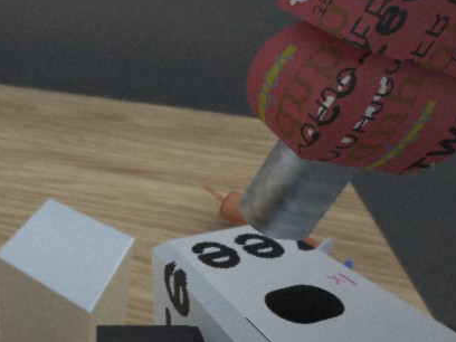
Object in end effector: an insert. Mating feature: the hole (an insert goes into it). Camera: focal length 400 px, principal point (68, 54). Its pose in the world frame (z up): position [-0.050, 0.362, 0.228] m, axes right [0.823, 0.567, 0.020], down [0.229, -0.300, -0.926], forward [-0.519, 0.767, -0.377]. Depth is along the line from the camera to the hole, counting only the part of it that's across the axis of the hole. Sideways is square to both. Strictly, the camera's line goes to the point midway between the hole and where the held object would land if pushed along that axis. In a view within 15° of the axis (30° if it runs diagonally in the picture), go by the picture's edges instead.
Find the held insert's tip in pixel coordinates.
(271, 220)
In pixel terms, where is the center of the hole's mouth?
(303, 302)
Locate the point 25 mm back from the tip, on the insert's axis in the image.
(396, 40)
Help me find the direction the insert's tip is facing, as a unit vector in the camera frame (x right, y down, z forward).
[-0.31, 0.87, 0.37]
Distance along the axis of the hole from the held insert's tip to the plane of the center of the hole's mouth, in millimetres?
10 mm
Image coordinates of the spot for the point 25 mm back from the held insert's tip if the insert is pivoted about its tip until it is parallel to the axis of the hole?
(267, 16)
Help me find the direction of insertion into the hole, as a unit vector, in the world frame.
[0.24, -0.23, -0.94]
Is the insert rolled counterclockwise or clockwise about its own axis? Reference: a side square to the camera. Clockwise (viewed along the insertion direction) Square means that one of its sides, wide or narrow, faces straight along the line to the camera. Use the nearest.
clockwise
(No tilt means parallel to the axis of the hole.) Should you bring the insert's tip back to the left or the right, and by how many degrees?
The right, 28°
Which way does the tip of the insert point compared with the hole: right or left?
Left
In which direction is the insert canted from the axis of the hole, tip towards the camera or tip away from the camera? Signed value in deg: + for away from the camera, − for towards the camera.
+8
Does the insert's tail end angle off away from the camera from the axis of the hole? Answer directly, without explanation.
no
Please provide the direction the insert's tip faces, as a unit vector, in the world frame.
[-0.25, -0.15, -0.96]
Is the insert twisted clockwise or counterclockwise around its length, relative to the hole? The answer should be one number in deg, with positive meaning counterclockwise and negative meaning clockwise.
0
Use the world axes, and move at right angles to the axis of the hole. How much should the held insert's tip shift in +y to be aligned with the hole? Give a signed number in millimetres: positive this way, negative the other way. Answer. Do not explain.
+2
